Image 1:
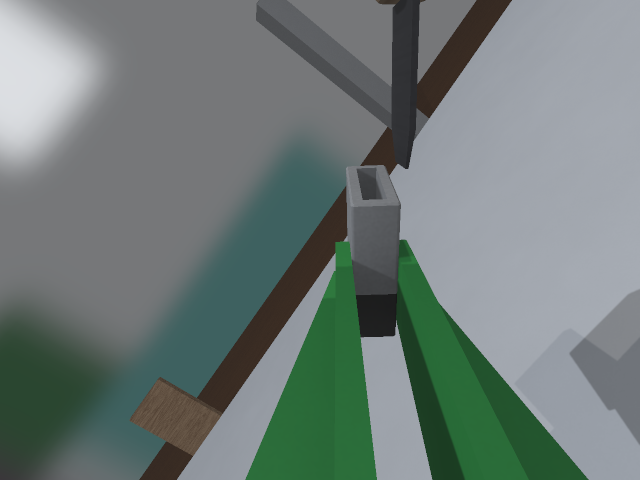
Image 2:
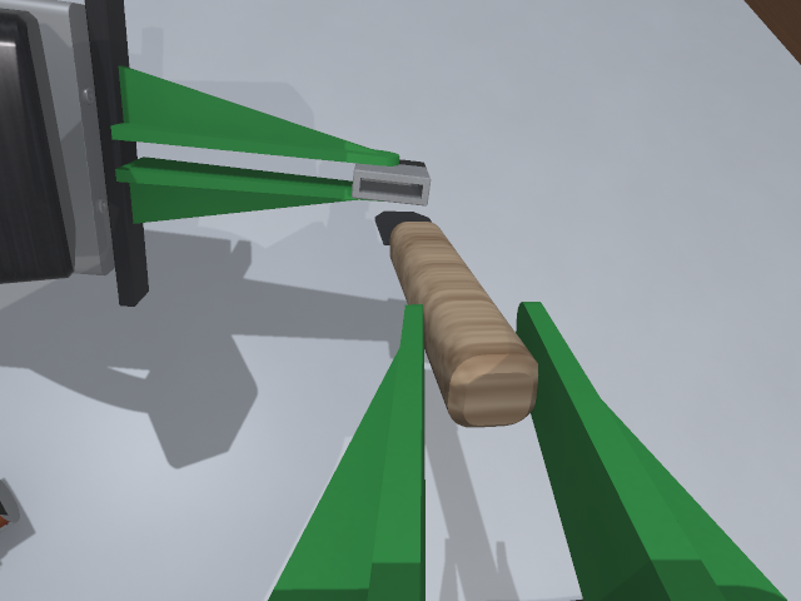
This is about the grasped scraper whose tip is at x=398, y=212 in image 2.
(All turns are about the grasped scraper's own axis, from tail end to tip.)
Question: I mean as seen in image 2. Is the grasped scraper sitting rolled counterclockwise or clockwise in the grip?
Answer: Clockwise

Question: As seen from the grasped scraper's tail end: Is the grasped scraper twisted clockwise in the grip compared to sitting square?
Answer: Yes

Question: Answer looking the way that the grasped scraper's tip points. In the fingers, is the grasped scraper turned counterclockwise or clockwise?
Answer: Clockwise
